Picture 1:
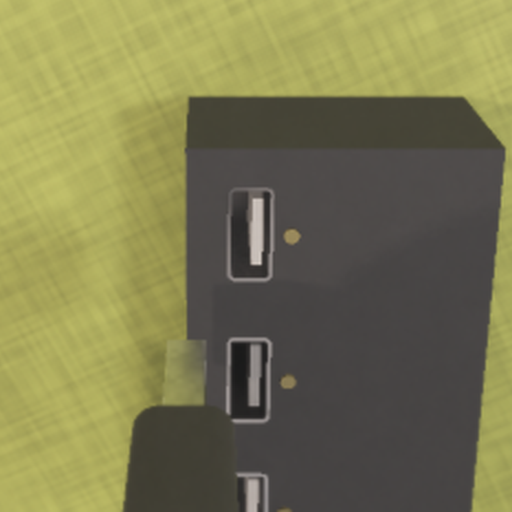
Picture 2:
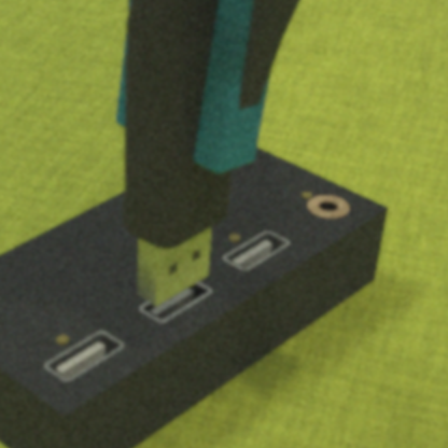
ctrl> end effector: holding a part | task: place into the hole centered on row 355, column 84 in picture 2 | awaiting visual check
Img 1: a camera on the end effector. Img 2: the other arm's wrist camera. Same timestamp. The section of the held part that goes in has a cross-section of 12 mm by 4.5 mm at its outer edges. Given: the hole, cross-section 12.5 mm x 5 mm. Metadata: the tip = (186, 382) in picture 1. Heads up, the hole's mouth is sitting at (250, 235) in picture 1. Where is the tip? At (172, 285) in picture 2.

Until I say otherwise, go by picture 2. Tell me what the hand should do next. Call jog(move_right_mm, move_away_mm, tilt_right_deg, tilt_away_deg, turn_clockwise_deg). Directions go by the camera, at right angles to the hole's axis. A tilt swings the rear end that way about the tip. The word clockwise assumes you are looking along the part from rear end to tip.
jog(-14.0, -2.9, 0, 0, 0)
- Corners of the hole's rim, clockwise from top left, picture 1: (231, 190), (270, 190), (269, 278), (230, 278)
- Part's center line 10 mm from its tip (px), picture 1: (184, 449)
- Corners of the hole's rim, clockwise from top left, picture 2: (45, 365), (101, 332), (122, 345), (66, 380)
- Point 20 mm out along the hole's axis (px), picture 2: (83, 254)
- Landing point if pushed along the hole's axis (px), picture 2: (170, 345)
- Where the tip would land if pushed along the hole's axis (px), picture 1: (189, 315)
